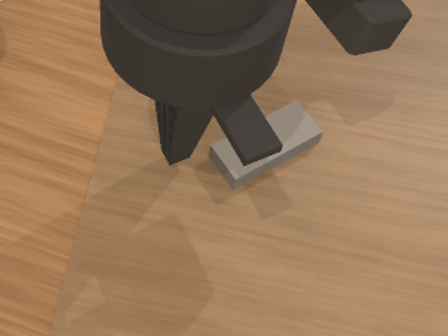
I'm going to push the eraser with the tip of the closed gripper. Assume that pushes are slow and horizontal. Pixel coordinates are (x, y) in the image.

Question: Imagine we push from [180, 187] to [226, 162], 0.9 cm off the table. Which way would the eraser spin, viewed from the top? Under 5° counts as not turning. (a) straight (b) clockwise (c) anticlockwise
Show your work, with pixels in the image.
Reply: In the image, it goes mostly right.
The center of mass is at [265, 144].
The push's line passes through the center of mass.
Pushing right, through the center of mass, slides it with almost no turn.
Answer: a
